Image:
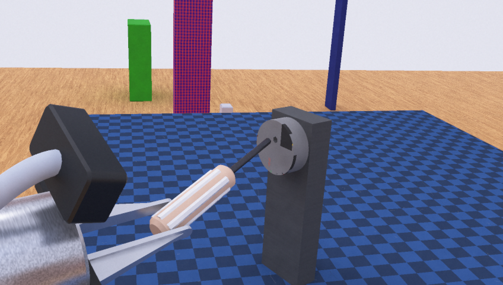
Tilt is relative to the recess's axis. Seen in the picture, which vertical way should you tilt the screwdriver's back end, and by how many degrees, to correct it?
Up, 21°
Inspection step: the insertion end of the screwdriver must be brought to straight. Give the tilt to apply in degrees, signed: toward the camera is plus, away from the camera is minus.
4°
